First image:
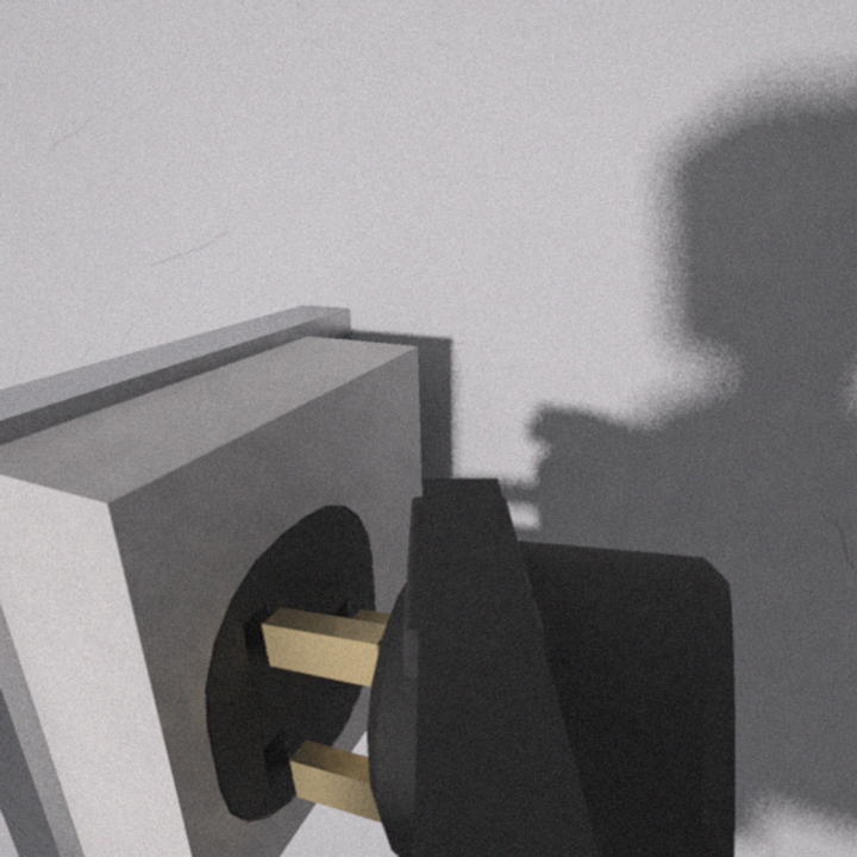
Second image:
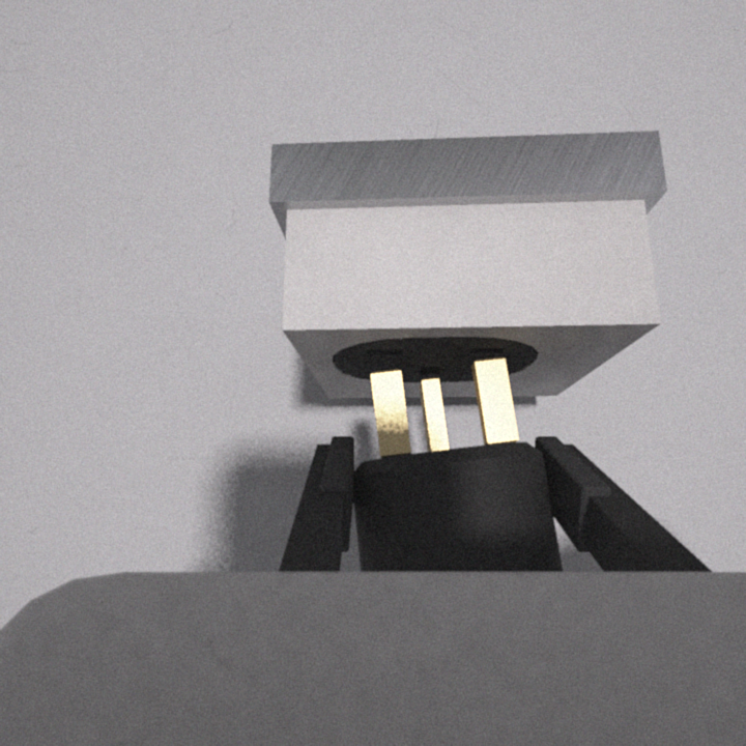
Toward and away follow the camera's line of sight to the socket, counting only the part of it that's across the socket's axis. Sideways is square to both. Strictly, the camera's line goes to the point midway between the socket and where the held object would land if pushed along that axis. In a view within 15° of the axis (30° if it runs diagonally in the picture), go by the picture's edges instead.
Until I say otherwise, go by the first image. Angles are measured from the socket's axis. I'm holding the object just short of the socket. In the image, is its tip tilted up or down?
Down
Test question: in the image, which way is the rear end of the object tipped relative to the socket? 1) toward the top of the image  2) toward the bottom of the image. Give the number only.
1
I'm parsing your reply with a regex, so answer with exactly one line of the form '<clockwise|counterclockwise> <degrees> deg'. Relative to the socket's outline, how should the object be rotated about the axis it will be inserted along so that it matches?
counterclockwise 3 deg
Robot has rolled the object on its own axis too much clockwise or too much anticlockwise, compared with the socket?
clockwise
